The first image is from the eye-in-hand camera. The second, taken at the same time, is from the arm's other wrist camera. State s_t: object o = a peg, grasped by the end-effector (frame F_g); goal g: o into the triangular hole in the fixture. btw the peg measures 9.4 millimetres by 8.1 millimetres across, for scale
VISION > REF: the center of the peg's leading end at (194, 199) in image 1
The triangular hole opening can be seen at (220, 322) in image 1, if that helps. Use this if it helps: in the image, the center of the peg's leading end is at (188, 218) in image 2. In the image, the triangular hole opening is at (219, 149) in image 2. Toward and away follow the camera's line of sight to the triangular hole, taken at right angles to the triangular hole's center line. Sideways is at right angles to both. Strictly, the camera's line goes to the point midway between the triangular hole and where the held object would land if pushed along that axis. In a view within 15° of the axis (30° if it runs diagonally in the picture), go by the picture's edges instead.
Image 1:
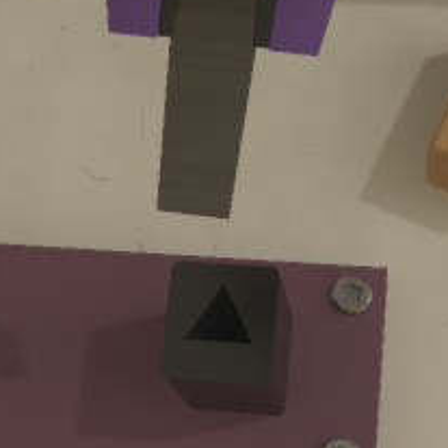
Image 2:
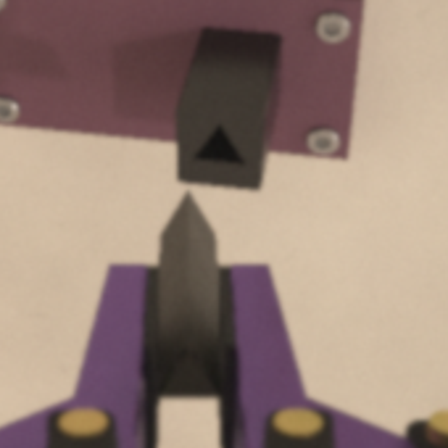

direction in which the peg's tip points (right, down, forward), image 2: [0.00, -0.43, 0.90]
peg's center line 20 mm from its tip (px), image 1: (206, 101)
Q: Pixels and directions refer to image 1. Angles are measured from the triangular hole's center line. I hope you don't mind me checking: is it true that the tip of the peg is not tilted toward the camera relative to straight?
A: No
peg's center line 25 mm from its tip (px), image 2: (188, 283)
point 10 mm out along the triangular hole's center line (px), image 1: (211, 306)
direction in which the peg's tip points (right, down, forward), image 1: [-0.04, 0.56, 0.83]
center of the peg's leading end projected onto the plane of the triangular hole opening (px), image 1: (223, 264)
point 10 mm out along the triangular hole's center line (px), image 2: (210, 182)
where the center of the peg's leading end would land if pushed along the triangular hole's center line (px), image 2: (218, 109)
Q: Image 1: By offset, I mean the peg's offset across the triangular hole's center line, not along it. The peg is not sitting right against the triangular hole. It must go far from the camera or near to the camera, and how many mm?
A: Near to the camera, by 8 mm.
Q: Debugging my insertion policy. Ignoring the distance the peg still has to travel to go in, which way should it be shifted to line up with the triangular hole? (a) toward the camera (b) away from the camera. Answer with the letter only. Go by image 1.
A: a
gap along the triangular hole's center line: 31 mm
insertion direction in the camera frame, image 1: [0.17, 0.29, 0.94]
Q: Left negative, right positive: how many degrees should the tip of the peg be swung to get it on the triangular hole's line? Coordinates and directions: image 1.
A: 18°
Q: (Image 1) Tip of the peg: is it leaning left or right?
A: Left.
